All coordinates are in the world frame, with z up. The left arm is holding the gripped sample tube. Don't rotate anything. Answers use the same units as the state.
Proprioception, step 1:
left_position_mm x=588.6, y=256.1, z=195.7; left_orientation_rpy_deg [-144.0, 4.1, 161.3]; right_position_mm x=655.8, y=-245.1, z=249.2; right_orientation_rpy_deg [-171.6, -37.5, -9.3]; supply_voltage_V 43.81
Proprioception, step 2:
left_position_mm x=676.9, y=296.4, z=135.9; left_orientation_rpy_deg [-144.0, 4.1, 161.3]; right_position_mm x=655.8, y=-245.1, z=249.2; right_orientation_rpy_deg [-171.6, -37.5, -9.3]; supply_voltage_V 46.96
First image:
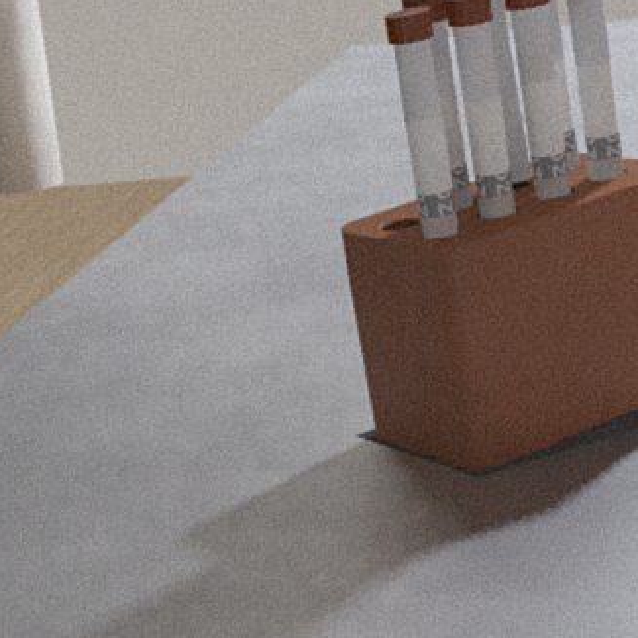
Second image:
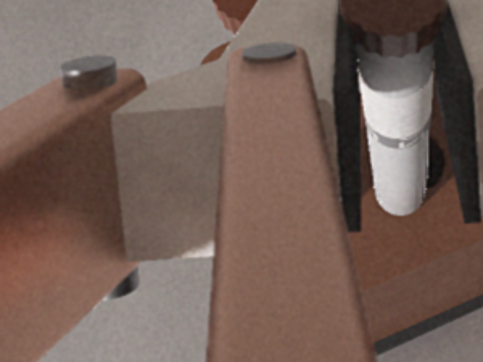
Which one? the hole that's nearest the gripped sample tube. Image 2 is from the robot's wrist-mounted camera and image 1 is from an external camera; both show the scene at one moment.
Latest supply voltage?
46.96 V
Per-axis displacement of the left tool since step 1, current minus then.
x=88.3, y=40.3, z=-59.8
